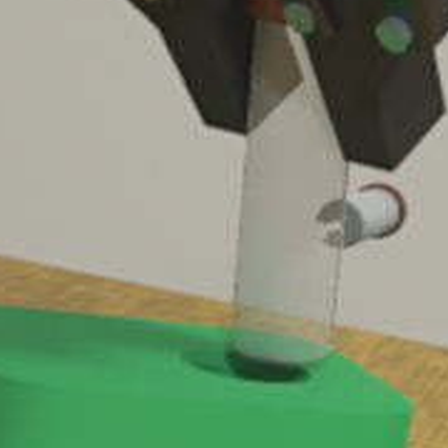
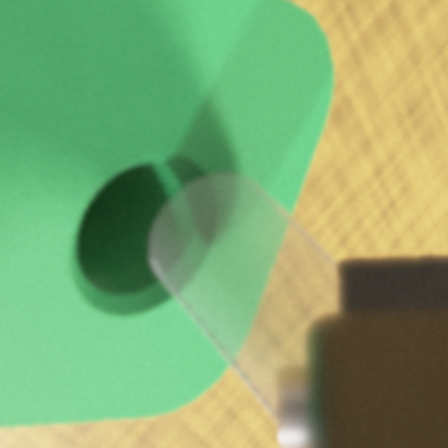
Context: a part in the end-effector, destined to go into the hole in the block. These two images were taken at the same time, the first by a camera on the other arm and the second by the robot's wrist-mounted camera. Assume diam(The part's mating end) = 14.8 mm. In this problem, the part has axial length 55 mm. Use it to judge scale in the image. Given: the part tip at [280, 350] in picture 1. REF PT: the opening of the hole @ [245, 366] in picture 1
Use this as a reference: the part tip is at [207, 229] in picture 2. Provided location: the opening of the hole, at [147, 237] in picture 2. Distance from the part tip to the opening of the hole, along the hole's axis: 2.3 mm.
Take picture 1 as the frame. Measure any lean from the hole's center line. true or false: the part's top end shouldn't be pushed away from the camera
false
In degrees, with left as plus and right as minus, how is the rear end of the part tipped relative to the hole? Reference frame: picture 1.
+5°
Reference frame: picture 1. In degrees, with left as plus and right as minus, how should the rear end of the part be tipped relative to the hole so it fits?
-5°
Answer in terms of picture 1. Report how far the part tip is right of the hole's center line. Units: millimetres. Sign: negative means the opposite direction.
5
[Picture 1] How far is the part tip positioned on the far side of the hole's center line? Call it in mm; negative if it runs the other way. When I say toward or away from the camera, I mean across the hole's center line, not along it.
4
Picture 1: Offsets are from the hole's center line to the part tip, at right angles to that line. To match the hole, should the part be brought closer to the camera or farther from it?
Closer
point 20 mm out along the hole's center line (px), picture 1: [270, 228]
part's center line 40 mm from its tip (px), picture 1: [304, 81]
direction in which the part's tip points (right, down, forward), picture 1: [-0.10, 0.98, 0.19]
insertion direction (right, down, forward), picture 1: [-0.18, 0.98, 0.01]
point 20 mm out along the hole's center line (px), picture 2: [268, 322]
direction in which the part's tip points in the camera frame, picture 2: [-0.54, -0.59, 0.60]
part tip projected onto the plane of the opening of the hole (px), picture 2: [194, 220]
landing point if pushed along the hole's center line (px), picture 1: [277, 365]
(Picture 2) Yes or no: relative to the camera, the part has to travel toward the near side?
Yes
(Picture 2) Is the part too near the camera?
No
